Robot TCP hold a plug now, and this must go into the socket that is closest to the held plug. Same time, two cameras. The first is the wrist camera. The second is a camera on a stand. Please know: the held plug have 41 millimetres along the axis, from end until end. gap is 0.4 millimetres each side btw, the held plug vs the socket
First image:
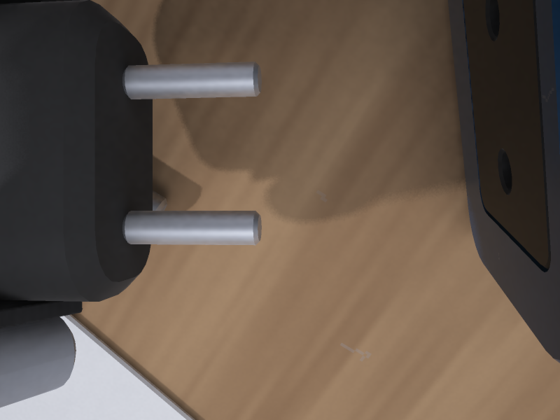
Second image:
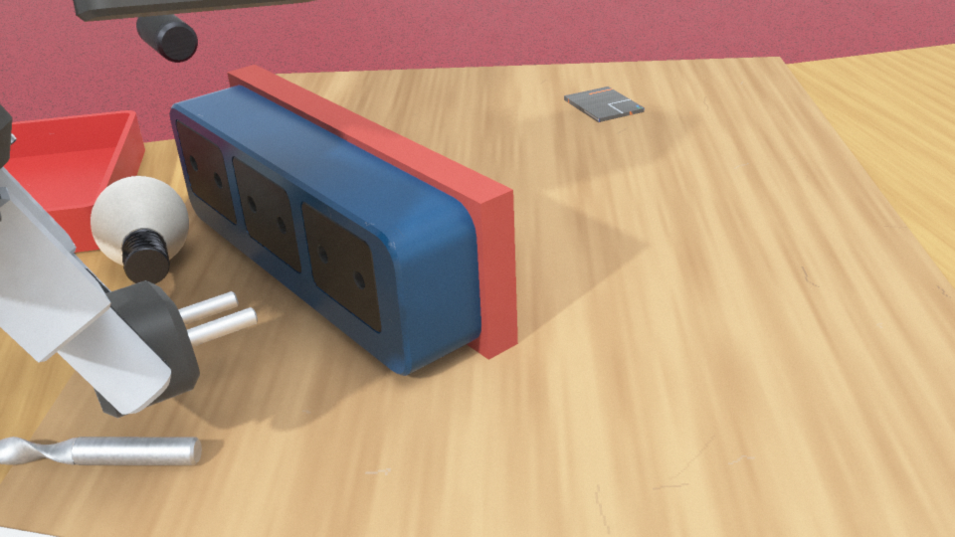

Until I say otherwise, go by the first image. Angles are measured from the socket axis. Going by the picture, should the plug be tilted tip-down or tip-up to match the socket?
tip-up

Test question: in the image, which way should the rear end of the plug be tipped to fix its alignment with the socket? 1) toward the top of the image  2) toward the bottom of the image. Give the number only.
2

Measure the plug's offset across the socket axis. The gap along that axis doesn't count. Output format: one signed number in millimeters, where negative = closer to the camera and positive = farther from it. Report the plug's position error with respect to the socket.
-1

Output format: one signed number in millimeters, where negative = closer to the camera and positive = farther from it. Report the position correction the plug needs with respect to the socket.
1

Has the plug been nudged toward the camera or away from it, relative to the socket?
Toward it

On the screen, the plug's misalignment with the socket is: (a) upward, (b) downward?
(b) downward

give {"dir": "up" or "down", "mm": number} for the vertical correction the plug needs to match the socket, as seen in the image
{"dir": "up", "mm": 2}

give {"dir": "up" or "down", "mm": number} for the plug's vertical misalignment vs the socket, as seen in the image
{"dir": "down", "mm": 2}
